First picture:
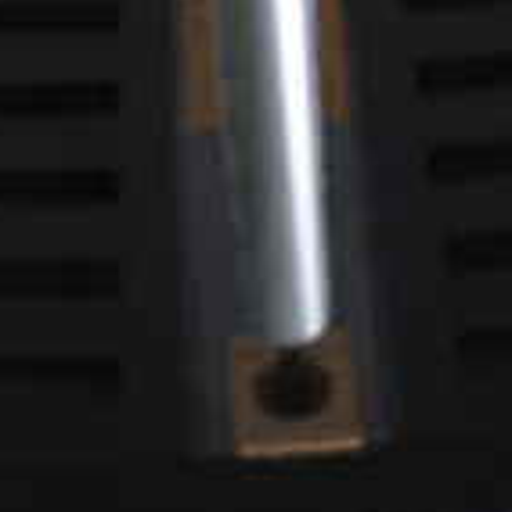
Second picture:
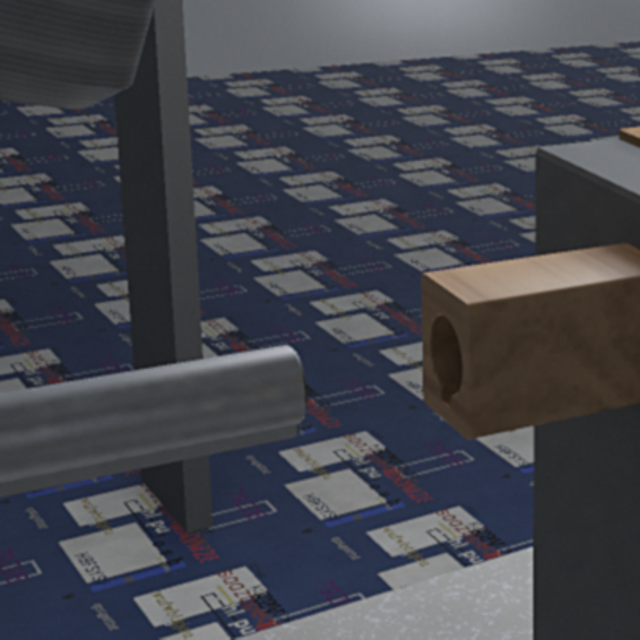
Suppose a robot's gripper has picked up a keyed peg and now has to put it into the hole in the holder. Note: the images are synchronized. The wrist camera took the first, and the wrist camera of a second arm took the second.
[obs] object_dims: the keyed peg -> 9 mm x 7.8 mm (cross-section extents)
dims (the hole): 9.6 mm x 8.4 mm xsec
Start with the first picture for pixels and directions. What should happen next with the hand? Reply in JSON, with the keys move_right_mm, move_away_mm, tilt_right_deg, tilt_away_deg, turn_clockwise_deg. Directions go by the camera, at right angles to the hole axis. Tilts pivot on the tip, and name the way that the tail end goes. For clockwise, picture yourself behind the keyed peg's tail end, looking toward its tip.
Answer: {"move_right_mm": -0.1, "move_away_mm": -0.2, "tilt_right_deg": 0, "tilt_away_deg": 0, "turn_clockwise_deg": 0}
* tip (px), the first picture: (287, 313)
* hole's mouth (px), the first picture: (292, 387)
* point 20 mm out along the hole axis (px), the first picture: (285, 292)
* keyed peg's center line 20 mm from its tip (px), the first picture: (277, 200)
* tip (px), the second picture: (295, 384)
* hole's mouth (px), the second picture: (445, 355)
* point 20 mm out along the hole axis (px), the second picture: (250, 390)
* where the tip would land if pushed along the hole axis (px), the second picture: (445, 356)
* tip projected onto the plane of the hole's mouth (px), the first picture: (293, 386)
